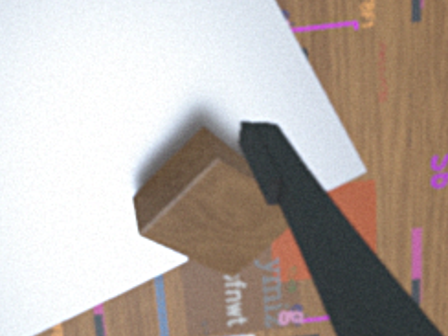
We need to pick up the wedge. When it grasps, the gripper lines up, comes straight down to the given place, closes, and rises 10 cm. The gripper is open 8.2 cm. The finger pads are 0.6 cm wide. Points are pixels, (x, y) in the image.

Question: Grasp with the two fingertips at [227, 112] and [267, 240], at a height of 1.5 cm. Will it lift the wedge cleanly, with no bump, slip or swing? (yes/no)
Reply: no
